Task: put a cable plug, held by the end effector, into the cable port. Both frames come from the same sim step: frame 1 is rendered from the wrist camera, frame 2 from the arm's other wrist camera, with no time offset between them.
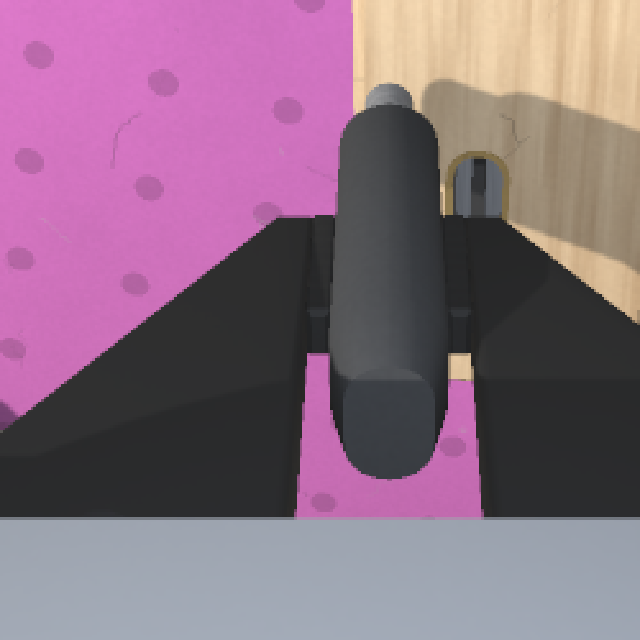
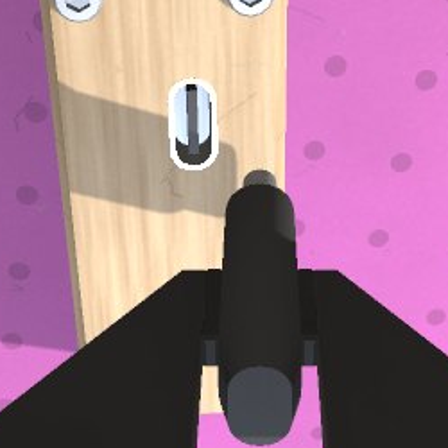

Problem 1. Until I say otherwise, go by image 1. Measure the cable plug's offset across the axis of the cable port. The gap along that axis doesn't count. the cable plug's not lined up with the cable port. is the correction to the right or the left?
to the right
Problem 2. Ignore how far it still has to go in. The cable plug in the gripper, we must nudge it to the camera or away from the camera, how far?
Away from the camera, 10.7 mm.
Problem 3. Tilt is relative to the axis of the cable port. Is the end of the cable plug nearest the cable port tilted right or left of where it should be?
left
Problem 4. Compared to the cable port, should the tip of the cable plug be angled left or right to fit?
Right.
